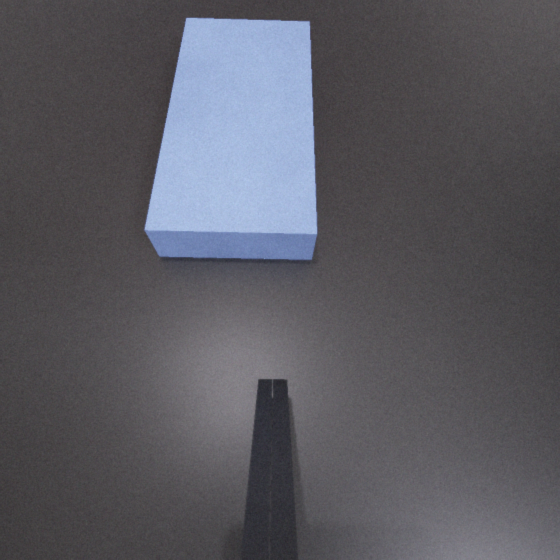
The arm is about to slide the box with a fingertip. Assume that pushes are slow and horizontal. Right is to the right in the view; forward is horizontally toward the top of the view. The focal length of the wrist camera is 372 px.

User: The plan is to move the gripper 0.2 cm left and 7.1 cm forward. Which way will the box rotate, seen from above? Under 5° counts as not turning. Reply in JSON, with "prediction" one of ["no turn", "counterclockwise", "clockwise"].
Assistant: {"prediction": "no turn"}

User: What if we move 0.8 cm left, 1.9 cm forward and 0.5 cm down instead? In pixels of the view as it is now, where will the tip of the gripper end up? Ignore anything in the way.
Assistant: (250, 339)

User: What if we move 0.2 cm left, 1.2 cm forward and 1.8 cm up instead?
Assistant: (267, 341)

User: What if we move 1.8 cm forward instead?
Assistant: (272, 339)

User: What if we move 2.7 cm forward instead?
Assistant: (273, 312)

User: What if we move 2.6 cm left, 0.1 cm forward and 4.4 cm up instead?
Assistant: (153, 356)

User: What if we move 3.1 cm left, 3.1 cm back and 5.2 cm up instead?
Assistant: (75, 545)
